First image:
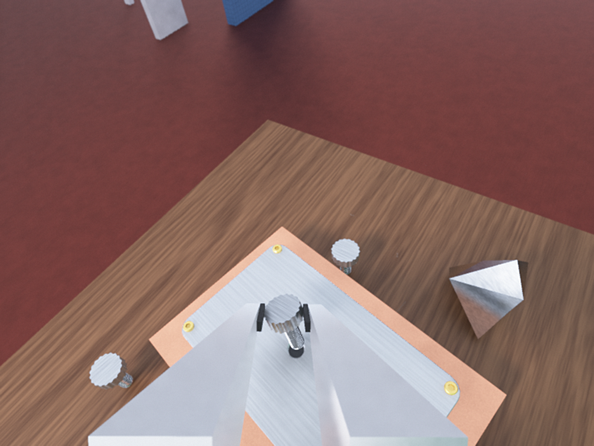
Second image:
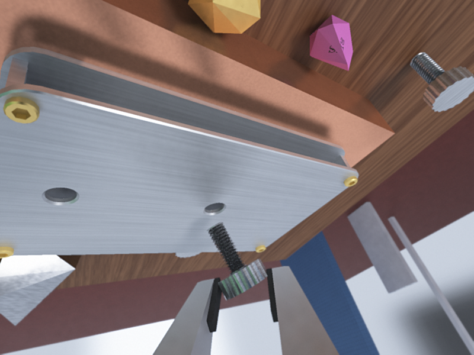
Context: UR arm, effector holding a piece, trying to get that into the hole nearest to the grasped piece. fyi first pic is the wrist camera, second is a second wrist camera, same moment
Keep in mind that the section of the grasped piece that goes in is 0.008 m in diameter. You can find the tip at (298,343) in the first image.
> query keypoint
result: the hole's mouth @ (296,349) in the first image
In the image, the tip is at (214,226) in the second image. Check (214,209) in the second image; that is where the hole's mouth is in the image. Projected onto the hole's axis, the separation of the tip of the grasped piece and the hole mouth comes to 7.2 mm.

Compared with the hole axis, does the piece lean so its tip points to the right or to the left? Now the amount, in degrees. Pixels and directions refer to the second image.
Left, 13.9°
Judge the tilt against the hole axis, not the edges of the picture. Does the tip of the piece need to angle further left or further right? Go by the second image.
Further right
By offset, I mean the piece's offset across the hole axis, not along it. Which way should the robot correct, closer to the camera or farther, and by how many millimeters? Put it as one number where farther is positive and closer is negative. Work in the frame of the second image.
-0.8 mm
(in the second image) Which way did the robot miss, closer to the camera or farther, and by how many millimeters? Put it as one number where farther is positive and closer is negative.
+0.8 mm
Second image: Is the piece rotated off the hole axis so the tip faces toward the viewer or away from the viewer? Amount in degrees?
Toward, 16.9°
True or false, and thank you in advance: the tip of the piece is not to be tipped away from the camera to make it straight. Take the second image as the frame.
False
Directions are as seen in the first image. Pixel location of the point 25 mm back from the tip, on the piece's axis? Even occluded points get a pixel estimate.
(282,311)
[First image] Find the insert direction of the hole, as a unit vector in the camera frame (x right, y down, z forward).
[0.11, 0.61, 0.78]
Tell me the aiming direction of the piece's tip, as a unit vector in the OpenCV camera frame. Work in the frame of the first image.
[0.30, 0.80, 0.52]
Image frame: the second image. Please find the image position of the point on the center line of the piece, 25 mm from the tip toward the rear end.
(244,282)
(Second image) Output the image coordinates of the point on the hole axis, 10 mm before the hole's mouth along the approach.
(220,230)
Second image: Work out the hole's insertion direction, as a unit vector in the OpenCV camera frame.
[-0.26, -0.80, 0.54]
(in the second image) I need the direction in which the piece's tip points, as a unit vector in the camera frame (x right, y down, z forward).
[-0.49, -0.84, 0.24]
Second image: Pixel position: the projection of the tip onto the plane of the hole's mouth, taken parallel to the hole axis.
(211,211)
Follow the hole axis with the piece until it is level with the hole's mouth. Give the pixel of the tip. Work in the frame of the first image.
(299,348)
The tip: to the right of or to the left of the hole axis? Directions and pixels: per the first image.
Right
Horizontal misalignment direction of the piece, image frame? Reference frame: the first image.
right
